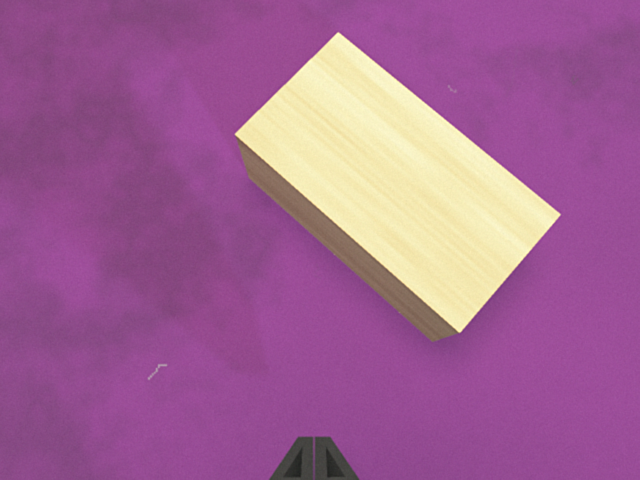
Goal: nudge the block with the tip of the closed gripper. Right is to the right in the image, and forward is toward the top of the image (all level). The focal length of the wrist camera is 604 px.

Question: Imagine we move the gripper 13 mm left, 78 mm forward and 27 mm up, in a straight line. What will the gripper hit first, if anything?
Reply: Nothing
